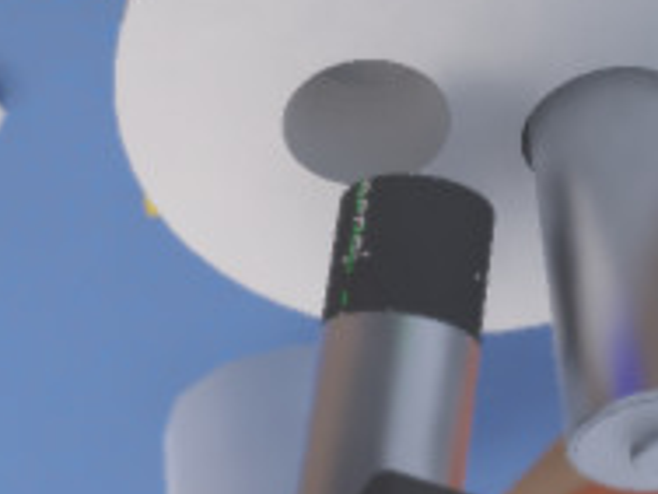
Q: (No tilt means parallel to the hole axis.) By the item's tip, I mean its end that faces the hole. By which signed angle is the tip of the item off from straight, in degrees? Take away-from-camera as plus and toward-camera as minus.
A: -18°
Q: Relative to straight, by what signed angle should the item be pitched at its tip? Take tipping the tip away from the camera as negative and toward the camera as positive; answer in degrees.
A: -18°
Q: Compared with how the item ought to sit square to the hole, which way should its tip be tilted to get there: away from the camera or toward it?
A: Away from the camera
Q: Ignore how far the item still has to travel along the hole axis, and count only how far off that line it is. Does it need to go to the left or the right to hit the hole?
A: left
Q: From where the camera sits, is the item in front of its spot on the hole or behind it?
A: behind
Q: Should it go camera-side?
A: Yes.
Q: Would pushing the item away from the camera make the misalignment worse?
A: Yes
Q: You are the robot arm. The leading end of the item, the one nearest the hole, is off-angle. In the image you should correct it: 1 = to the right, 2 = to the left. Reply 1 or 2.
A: 2
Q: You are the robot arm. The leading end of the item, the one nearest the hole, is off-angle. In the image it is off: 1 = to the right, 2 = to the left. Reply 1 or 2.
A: 1
